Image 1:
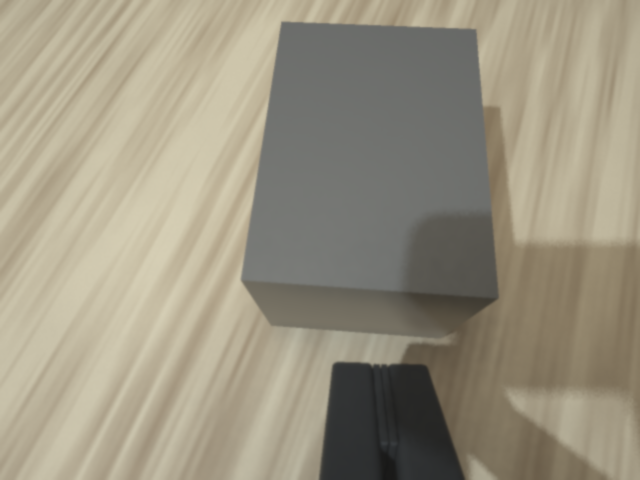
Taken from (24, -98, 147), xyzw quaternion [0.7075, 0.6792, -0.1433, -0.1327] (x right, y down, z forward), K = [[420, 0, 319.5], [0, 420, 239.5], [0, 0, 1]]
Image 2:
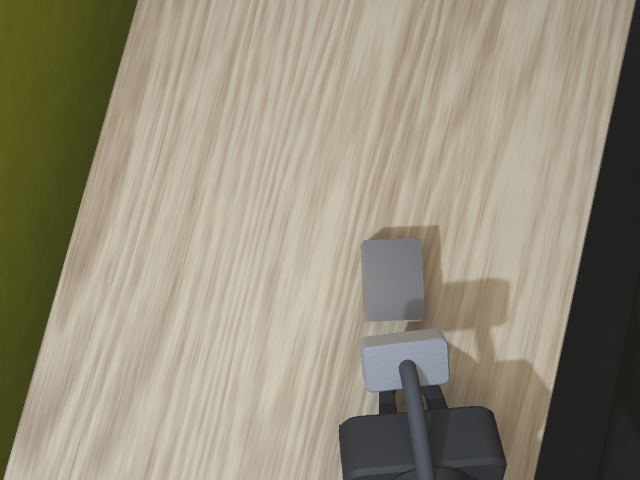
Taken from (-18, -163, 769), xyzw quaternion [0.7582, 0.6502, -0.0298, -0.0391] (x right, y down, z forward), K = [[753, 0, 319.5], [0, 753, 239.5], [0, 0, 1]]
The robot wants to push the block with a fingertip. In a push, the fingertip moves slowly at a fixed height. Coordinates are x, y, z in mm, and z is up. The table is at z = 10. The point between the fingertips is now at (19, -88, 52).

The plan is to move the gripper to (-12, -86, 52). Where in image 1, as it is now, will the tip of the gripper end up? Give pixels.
(372, 251)

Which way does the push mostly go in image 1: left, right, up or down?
up

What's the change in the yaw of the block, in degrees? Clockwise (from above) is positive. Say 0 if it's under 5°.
0
